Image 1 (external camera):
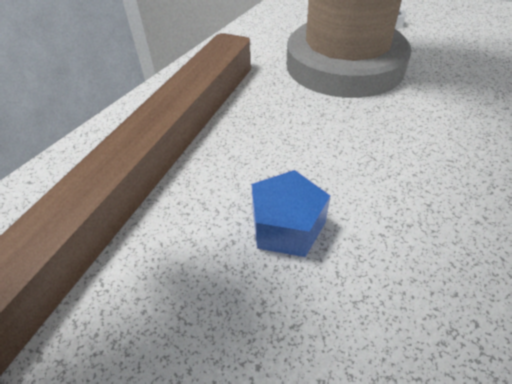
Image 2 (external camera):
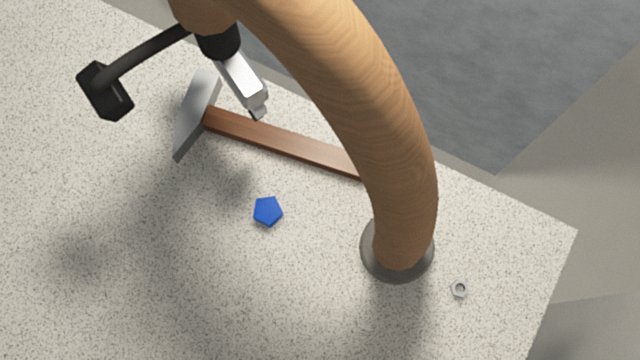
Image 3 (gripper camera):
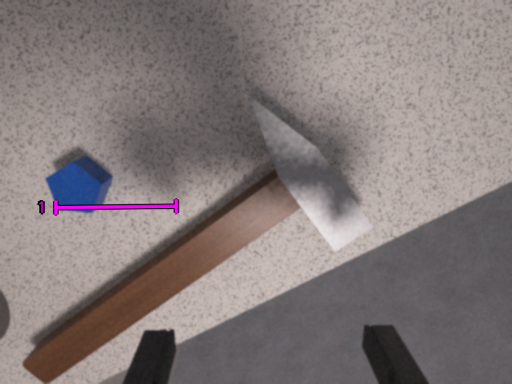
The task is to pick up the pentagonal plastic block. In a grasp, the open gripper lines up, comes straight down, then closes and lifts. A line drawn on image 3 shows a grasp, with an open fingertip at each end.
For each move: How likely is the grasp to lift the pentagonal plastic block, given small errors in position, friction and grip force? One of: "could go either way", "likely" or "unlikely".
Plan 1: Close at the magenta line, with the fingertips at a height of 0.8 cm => unlikely
